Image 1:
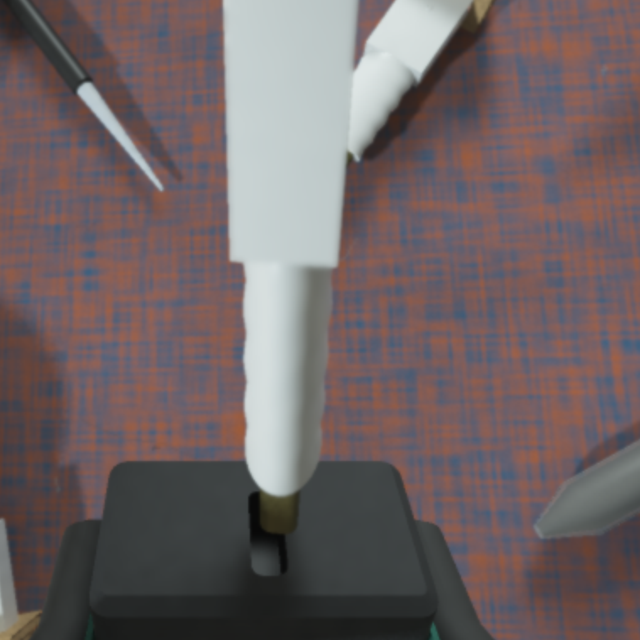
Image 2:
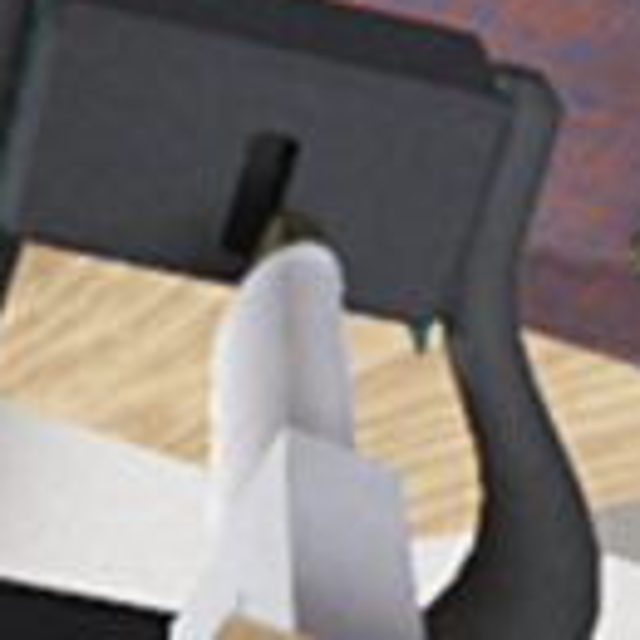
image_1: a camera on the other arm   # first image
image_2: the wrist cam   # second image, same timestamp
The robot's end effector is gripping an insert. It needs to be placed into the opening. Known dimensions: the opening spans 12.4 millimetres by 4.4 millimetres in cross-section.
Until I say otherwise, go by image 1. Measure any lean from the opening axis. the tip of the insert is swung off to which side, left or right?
right
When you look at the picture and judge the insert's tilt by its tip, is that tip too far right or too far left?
The tip is too far right.
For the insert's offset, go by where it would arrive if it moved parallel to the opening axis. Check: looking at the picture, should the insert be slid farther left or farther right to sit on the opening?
Farther left
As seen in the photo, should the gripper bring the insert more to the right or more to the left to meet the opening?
It should bring it more to the left.
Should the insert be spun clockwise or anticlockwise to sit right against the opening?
anticlockwise
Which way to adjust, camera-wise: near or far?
Far.
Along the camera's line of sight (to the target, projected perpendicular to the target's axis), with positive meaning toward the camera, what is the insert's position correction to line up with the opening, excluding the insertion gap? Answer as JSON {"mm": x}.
{"mm": -1.5}
